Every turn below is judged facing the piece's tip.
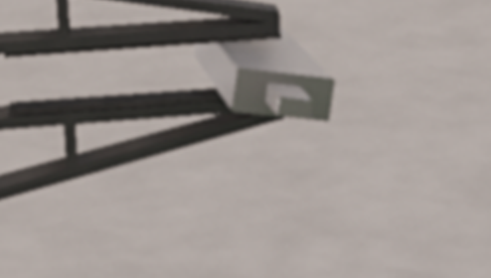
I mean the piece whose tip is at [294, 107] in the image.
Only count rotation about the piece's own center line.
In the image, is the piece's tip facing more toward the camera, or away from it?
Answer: Toward

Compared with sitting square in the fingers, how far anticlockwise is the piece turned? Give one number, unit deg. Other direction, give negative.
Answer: -10.7
